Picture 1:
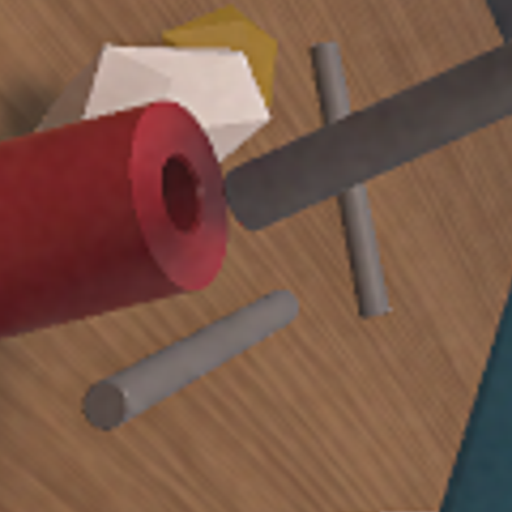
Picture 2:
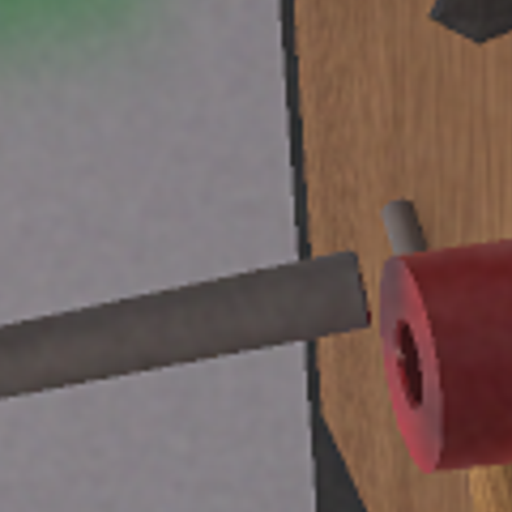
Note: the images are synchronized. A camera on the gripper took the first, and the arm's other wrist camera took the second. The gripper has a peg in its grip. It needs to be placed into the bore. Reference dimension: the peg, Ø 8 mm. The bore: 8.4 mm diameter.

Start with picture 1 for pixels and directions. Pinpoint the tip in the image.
[241, 201]
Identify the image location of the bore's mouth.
[183, 193]
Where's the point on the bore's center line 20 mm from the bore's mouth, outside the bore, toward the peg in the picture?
[354, 150]
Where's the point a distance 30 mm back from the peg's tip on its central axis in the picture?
[471, 95]
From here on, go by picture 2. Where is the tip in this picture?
[363, 287]
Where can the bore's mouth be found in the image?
[408, 363]
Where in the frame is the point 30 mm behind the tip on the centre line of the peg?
[66, 349]
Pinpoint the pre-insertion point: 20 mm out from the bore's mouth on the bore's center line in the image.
[197, 390]
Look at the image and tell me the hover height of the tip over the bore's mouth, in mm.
3.0 mm
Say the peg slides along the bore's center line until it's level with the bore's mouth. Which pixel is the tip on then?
[395, 283]
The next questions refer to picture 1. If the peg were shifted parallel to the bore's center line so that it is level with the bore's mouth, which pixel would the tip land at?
[217, 207]
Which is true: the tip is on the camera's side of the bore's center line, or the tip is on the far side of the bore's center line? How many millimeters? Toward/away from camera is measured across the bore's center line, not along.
Far side, 7.6 mm
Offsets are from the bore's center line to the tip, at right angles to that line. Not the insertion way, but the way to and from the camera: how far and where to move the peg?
7.6 mm closer to the camera
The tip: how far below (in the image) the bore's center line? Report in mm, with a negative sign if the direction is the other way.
2.5
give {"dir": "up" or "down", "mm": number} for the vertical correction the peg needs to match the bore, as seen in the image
{"dir": "up", "mm": 2.5}
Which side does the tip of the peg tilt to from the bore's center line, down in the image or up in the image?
Down
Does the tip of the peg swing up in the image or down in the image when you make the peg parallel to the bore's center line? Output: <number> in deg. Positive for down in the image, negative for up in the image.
-10
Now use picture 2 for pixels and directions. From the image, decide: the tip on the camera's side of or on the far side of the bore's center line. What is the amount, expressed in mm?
Camera's side, 0.2 mm
